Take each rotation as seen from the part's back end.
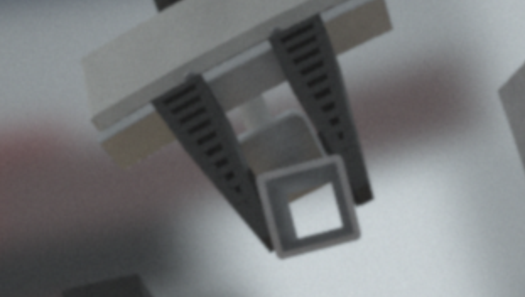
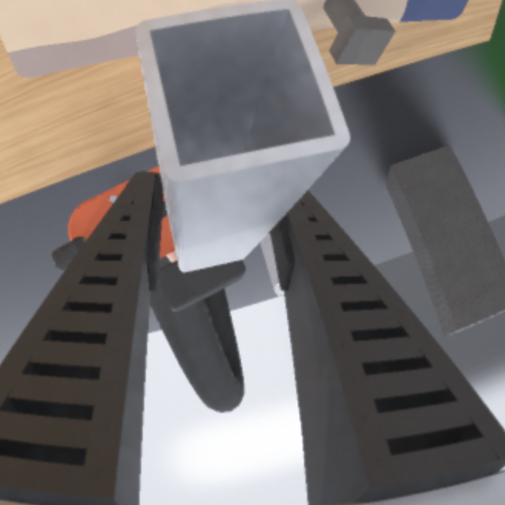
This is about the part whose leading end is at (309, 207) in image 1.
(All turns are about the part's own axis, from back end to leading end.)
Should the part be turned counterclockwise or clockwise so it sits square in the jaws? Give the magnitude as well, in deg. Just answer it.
13° clockwise
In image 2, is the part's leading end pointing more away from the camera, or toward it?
Away
